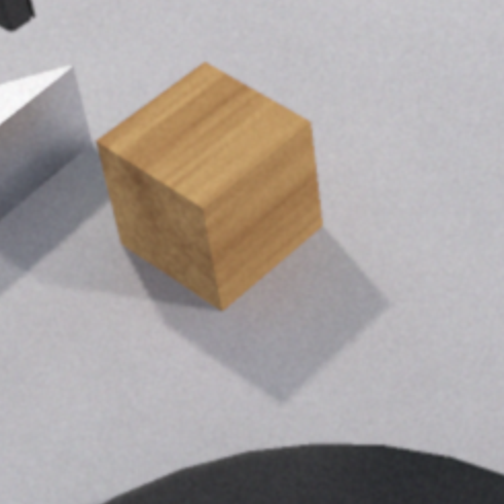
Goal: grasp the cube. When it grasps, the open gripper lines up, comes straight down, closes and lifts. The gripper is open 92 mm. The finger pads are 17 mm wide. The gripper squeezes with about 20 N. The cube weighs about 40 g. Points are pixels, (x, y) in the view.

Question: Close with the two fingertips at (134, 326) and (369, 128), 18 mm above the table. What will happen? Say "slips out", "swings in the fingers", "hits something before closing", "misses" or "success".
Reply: success
